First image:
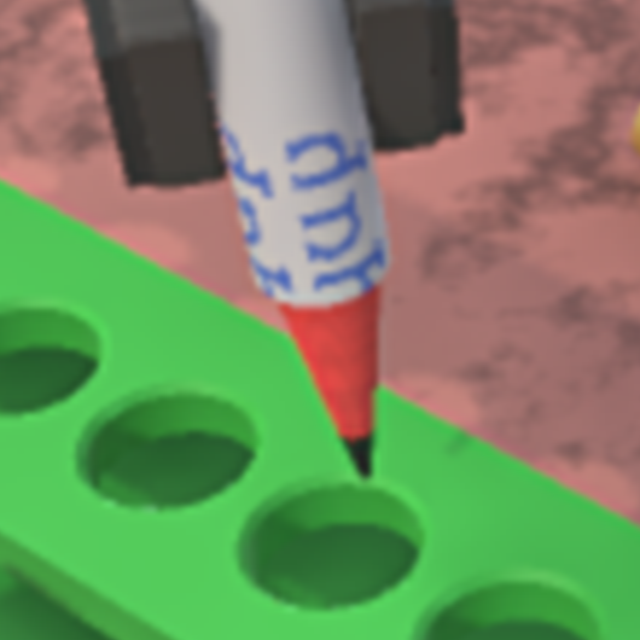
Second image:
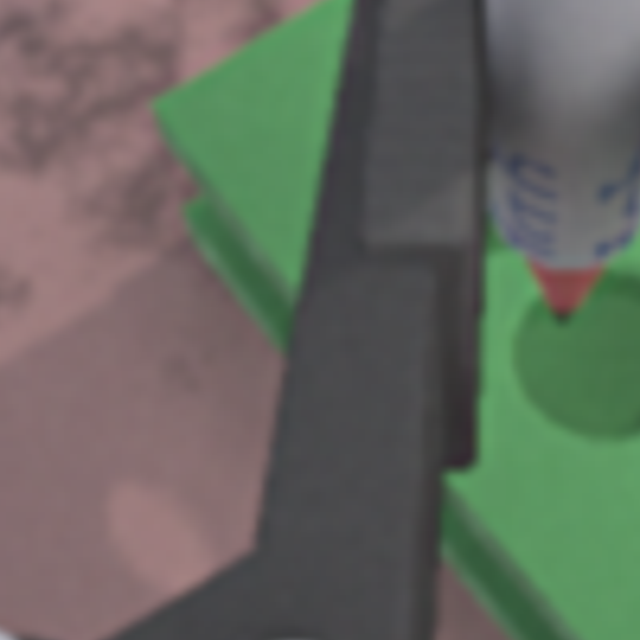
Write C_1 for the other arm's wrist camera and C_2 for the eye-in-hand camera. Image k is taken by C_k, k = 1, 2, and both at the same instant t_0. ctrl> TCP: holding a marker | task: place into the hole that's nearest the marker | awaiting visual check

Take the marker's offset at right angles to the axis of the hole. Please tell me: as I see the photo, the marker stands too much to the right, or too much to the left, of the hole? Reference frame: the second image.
Too much to the left
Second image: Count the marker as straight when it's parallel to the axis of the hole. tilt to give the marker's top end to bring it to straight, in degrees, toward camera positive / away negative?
-4°
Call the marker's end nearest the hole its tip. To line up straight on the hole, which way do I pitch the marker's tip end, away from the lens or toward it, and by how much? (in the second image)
Toward the lens, 4°
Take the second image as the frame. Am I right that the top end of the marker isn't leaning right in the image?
No
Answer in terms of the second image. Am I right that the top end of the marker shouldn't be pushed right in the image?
Yes
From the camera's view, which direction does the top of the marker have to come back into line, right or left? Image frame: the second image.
Left
